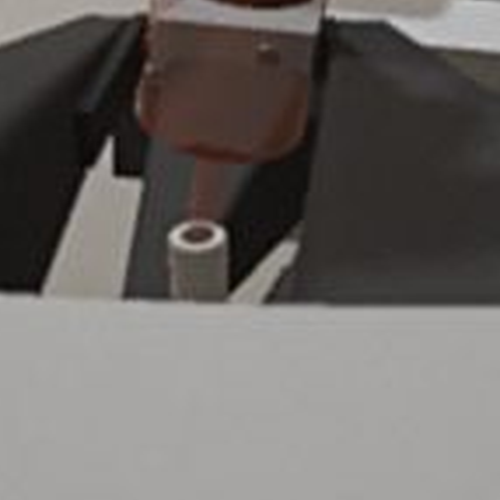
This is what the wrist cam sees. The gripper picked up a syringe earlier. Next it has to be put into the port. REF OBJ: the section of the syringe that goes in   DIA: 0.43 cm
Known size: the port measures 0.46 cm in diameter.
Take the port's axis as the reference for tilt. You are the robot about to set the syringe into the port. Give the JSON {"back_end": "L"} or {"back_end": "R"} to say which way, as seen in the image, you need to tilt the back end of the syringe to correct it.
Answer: {"back_end": "L"}
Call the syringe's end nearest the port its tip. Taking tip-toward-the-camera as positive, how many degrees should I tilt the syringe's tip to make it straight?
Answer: 3 degrees
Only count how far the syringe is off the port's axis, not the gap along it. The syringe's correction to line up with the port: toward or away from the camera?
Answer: Away
